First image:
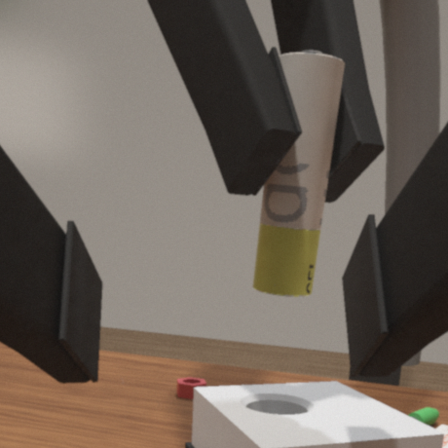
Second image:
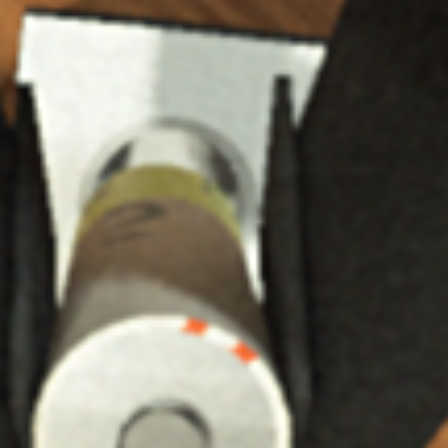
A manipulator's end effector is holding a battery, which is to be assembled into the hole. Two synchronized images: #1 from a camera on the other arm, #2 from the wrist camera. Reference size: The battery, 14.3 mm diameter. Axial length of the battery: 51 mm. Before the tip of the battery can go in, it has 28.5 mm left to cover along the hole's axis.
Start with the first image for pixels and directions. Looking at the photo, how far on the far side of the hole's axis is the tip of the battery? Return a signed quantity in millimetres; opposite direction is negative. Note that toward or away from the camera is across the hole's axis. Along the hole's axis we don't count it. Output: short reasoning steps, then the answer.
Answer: Tip at [281, 291], hole at [277, 403]
Gap along the axis ≈ 28.5 mm
Pushed straight in, it lands at [273, 404]
Its miss has a component of 1.0 px toward the camera
Scale that way ≈ 1.11 px/mm
Offset = 1.0 / 1.11 = 0.9 mm
Final answer: -0.9
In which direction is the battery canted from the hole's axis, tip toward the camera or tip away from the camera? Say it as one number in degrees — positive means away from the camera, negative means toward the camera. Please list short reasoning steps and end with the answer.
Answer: Tip at [281, 291]
50 mm back along its center line: [311, 59]
If it were straight, that would be at [298, 63]
The difference has a component of 5.8 px toward the camera
At about 1.41 px/mm, that's 5.8 / 1.41 = 4.1 mm
Its tail end leans asin(4.1 / 50) = 5° that way, so its tip points away from the camera
Final answer: 5
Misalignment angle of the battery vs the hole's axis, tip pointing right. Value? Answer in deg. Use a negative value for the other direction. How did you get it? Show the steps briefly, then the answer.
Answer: Tip at [281, 291]
50 mm back along its center line: [311, 59]
If it were straight, that would be at [298, 63]
The difference has a component of 11.7 px right
At about 4.63 px/mm, that's 11.7 / 4.63 = 2.5 mm
Its tail end leans asin(2.5 / 50) = 3° that way, so its tip points left
Final answer: -3
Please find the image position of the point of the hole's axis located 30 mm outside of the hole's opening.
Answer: [286, 285]
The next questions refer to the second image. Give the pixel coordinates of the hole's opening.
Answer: [168, 207]
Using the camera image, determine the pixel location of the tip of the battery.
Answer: [157, 243]
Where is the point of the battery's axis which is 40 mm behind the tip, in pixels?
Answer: [160, 386]
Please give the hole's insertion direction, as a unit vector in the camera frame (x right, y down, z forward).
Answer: [-0.01, -0.28, 0.96]
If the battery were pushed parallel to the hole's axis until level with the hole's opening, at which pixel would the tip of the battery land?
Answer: [156, 209]
